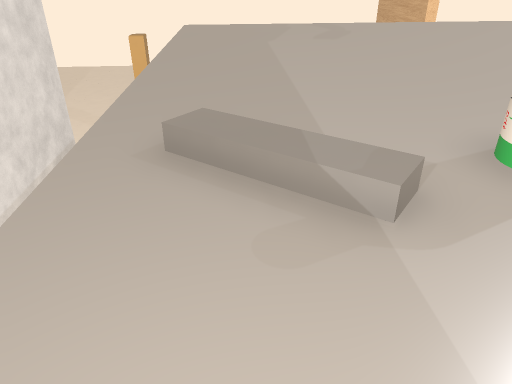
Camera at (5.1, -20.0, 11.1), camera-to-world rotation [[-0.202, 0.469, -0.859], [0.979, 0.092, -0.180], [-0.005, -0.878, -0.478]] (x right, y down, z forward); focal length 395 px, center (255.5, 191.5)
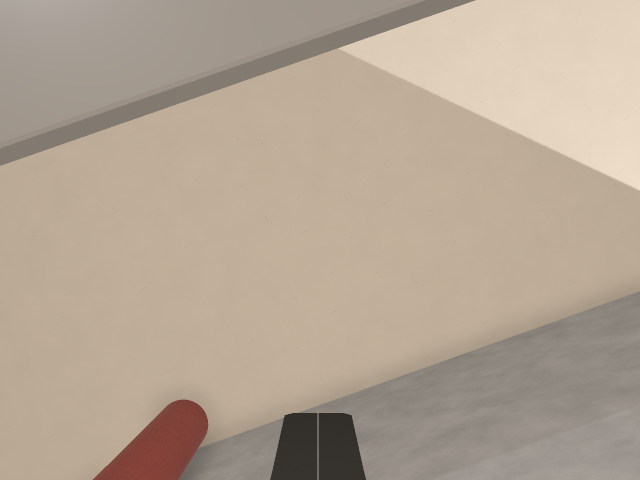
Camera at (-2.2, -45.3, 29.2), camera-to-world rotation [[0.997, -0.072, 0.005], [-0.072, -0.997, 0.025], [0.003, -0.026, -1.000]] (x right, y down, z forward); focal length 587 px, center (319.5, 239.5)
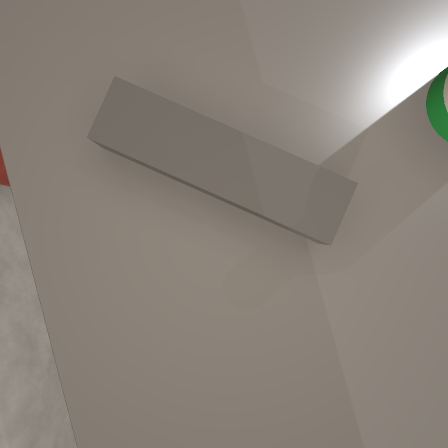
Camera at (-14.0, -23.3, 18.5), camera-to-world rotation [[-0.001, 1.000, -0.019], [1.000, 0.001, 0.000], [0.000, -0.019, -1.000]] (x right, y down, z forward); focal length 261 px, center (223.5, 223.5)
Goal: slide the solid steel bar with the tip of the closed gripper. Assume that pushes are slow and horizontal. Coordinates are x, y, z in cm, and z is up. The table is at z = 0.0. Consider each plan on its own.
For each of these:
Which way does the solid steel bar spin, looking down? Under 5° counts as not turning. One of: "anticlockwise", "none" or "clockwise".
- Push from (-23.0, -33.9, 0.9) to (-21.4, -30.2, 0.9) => none
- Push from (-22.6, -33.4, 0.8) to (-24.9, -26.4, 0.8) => clockwise
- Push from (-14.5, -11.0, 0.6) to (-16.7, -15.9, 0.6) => none
